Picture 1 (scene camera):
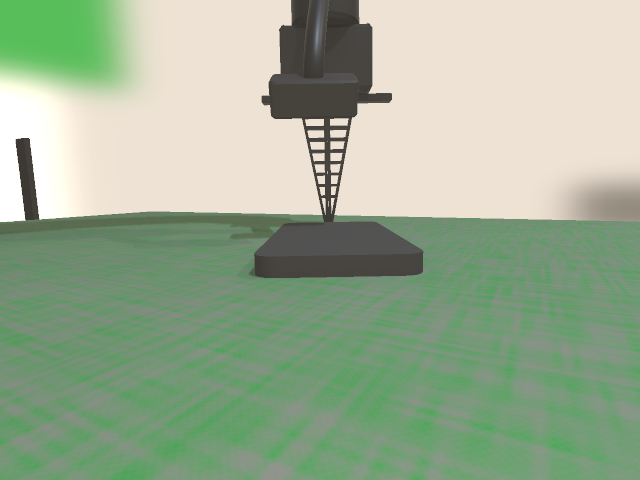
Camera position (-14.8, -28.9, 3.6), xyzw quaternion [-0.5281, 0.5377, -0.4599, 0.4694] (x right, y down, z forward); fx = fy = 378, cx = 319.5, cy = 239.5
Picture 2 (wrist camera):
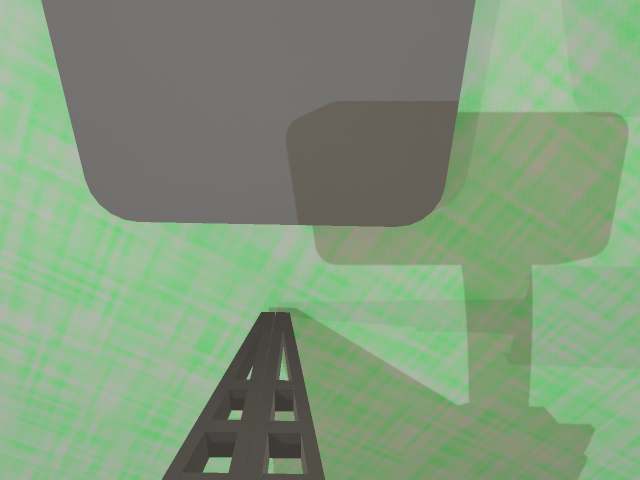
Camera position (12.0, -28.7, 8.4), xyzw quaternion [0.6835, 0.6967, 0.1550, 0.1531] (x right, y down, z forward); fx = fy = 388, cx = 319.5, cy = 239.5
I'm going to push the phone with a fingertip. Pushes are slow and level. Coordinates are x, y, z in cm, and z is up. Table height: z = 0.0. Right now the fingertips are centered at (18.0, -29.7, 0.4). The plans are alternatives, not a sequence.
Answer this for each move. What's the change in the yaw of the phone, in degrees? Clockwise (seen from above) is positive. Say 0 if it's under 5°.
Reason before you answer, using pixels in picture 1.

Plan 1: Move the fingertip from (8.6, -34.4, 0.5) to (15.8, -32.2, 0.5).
Center of mass: (333, 240)
Path: (408, 236) to (360, 225)
Looking along the push, its line passes 4.8 cm right of the center of mass.
Pushing on the right turns it counterclockwise.
Answer: -7

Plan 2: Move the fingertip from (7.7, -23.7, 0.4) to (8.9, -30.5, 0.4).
Center of mass: (333, 240)
Path: (232, 243) to (345, 238)
Looking along the push, its line passes 1.1 cm left of the center of mass.
Pushing on the left turns it clockwise.
Answer: 20

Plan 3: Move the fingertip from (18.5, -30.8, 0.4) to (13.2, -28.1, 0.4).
Center of mass: (333, 240)
Path: (341, 223) to (308, 231)
Looking along the push, its line passes 3.9 cm right of the center of mass.
Pushing on the right turns it counterclockwise.
Answer: -7

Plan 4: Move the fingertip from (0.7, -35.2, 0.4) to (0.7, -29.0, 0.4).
Center of mass: (333, 240)
Path: (470, 261) to (323, 264)
Looking along the push, its line passes 7.0 cm left of the center of mass.
Pushing on the left turns it clockwise.
Answer: 23

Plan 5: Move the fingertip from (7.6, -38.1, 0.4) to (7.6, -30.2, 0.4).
Center of mass: (333, 240)
Path: (473, 238) to (341, 241)
Looking along the push, its line passes 0.1 cm left of the center of mass.
That leaves almost no lever to turn it.
Answer: 0

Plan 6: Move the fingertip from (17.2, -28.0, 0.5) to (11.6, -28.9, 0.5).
Center of mass: (333, 240)
Path: (309, 225) to (319, 232)
Looking along the push, its line passes 0.2 cm right of the center of mass.
That leaves almost no lever to turn it.
Answer: 0
